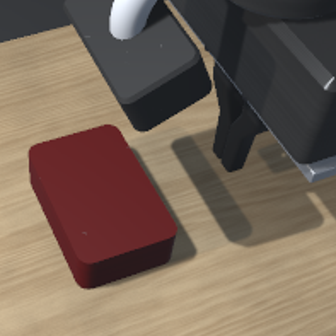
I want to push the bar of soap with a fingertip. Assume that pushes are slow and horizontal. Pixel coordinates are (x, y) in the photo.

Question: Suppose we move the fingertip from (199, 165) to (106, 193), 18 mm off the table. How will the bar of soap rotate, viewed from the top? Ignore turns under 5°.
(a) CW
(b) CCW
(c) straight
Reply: c
